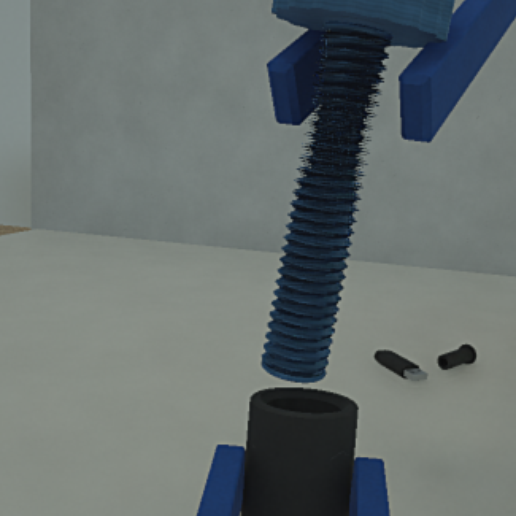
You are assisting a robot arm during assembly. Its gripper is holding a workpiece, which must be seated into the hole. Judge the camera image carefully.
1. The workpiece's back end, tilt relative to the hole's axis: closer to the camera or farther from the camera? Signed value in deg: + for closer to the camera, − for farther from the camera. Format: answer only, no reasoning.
8
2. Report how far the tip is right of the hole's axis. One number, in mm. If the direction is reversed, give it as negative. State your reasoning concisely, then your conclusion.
Tip at (292, 370), hole at (304, 400)
Gap along the axis ≈ 5.6 mm
Pushed straight in, it lands at (290, 401)
Its miss has a component of 13.9 px left
Scale that way ≈ 5.62 px/mm
Offset = 13.9 / 5.62 = 2.5 mm
Answer: -2.5
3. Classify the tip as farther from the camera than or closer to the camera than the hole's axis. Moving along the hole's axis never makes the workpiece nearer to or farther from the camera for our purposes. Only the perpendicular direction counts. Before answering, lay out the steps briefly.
Tip at (292, 370), hole at (304, 400)
Gap along the axis ≈ 5.6 mm
Pushed straight in, it lands at (290, 401)
Its miss has a component of 2.8 px closer to the camera
Scale that way ≈ 1.45 px/mm
Offset = 2.8 / 1.45 = 1.9 mm
Answer: Closer
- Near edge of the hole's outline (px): (303, 410)
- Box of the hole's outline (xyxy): [266, 390, 341, 411]
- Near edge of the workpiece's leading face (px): (291, 382)
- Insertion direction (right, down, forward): [-0.08, 1.00, 0.02]
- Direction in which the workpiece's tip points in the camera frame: [-0.18, 0.97, 0.16]
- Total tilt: 10 deg
